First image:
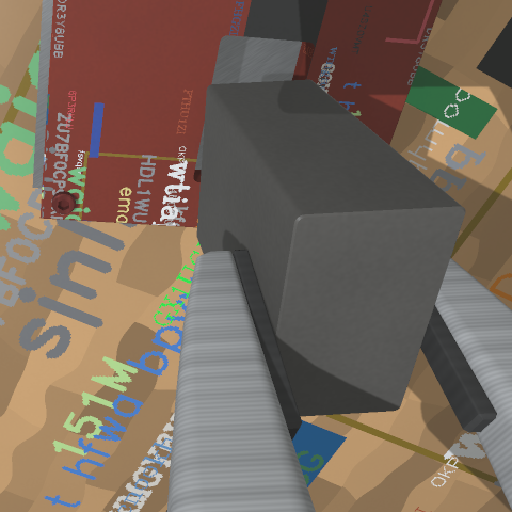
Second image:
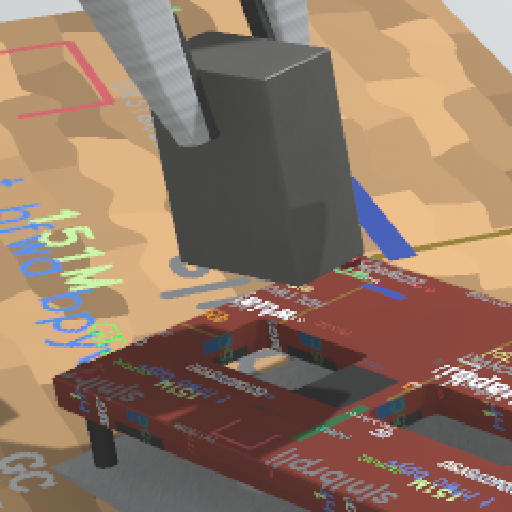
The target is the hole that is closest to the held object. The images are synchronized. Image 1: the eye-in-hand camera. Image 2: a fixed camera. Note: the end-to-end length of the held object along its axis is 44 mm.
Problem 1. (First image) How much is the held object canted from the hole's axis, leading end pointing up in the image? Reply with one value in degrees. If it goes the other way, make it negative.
1
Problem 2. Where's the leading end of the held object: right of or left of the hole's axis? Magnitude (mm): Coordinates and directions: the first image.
Left, 5 mm
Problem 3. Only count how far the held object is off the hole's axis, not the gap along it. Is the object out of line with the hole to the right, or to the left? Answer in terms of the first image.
left
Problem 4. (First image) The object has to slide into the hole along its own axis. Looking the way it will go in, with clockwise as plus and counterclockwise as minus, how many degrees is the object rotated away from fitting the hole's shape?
-7°
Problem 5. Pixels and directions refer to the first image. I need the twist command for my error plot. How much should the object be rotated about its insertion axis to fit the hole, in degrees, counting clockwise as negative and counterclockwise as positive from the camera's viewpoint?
-7°
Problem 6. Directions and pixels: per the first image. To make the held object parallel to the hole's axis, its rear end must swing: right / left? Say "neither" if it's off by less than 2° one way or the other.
neither
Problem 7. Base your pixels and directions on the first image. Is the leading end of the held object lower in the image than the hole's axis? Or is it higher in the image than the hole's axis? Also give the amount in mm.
Lower, 3 mm
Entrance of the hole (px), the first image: (250, 116)
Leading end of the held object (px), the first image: (250, 164)
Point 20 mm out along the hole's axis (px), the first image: (280, 154)
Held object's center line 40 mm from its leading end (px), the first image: (340, 303)
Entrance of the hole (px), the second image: (276, 353)
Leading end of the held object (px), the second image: (272, 257)
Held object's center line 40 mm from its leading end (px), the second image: (238, 74)
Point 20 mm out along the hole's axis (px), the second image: (262, 264)
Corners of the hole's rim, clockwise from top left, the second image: (184, 350), (262, 317), (370, 356), (292, 391)
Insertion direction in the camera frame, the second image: [0.07, 0.88, 0.47]
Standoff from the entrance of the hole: 19 mm
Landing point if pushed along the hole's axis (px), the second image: (285, 341)
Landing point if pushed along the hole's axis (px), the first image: (226, 127)
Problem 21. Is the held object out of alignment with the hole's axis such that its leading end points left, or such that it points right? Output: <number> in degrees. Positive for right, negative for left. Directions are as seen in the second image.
1
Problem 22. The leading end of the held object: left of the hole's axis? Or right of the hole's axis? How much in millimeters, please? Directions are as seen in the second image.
Right, 2 mm
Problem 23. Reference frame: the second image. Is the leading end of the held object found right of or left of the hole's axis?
Right
